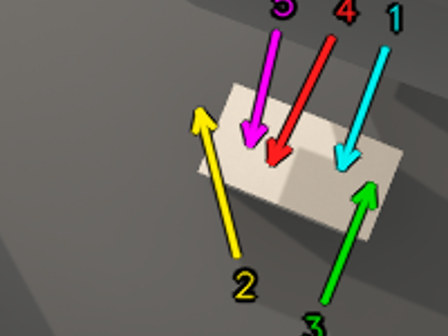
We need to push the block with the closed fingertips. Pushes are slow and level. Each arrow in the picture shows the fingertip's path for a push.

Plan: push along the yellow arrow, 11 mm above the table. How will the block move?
It slides, and turns clockwise by about 40° (seen from above).
